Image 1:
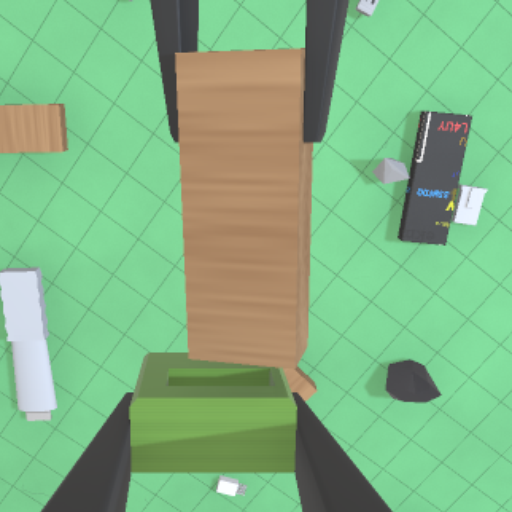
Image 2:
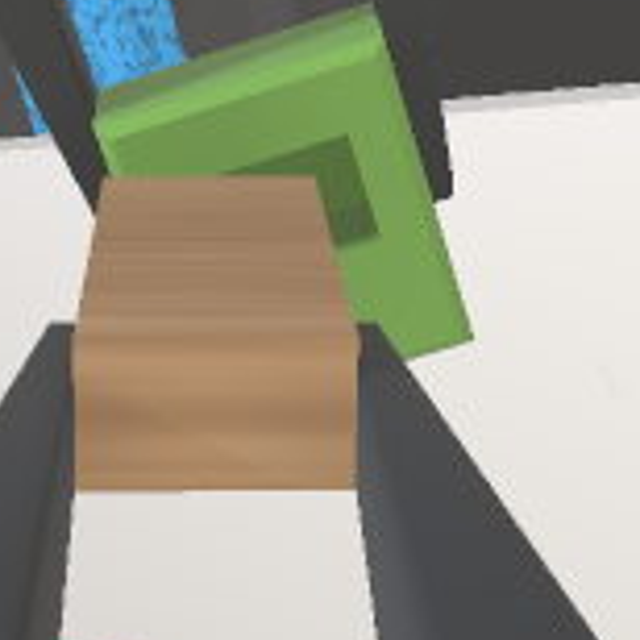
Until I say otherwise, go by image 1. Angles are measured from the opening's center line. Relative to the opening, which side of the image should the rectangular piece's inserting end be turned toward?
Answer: Left
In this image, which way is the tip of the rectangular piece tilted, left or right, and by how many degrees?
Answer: Right, 2 degrees
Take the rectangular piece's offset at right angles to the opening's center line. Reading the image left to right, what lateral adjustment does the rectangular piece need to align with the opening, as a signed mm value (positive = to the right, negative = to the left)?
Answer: -6 mm
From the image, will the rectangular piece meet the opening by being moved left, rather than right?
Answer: Yes
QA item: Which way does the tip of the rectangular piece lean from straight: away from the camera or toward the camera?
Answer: The tip leans 7° away from the camera.
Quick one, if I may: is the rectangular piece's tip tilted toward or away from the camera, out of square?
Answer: Away
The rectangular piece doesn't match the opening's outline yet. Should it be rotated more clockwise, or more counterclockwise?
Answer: It should be rotated more counterclockwise.
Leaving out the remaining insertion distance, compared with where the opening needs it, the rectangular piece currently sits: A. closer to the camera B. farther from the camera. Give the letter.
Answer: A
